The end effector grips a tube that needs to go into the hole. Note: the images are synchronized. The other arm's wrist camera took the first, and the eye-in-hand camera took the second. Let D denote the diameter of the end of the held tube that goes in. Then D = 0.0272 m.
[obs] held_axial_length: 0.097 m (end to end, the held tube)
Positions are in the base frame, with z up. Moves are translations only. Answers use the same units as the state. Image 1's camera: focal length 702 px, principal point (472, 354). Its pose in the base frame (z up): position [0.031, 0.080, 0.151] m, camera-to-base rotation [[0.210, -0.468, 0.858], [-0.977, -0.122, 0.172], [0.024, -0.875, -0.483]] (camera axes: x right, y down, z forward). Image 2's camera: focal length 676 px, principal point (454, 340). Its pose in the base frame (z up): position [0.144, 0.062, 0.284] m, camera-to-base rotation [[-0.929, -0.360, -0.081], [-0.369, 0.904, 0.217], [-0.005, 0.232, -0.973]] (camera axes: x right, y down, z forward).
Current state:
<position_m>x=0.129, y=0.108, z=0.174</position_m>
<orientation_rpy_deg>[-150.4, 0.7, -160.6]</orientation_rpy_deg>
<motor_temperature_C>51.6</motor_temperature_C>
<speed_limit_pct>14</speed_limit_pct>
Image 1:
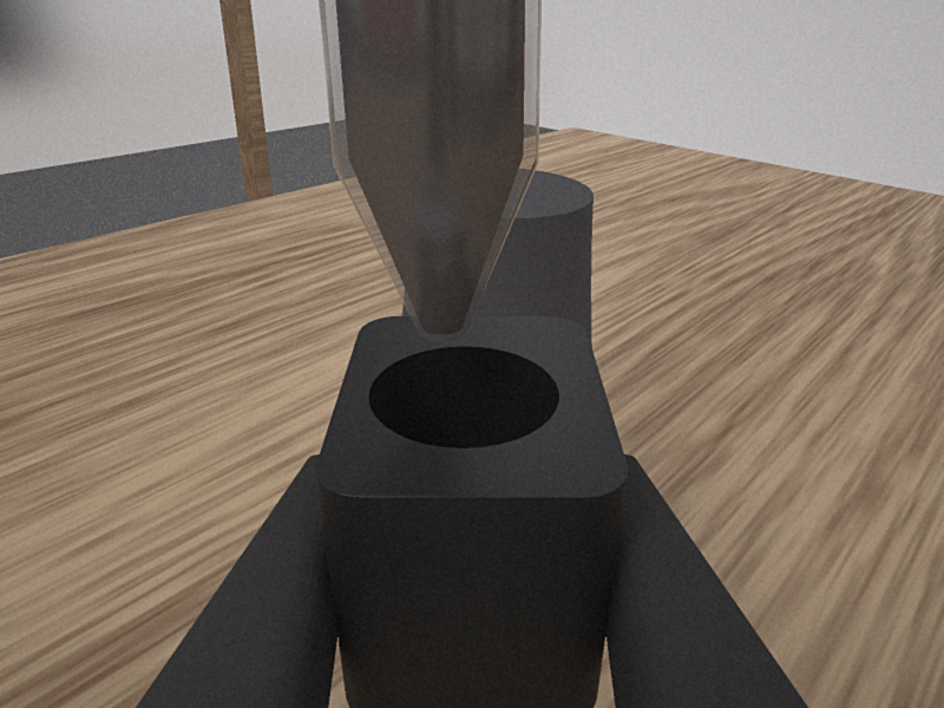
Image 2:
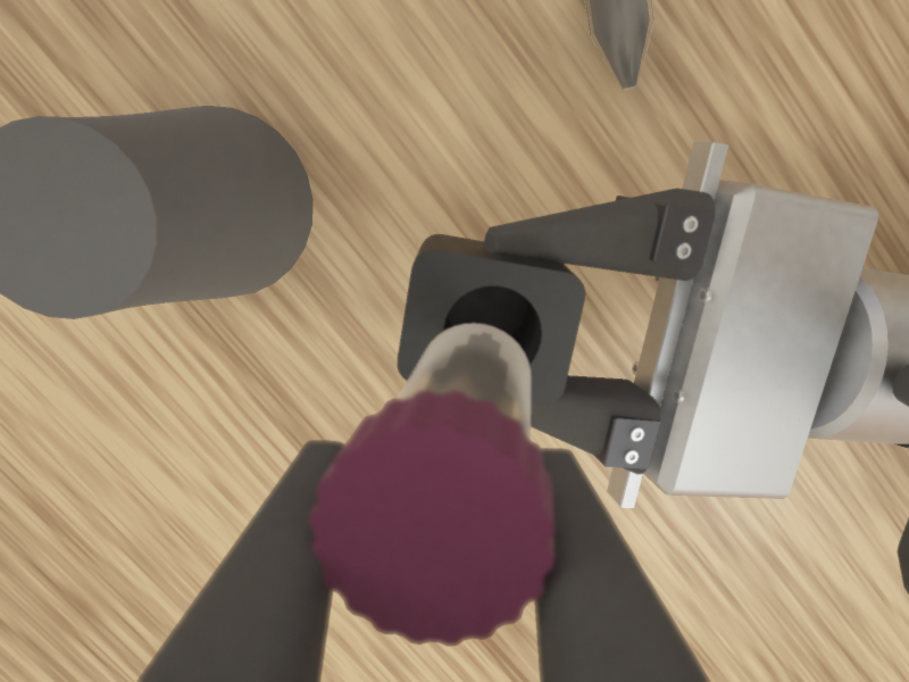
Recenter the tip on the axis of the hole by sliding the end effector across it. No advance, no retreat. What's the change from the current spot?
x=-0.002, y=-0.004, z=0.000
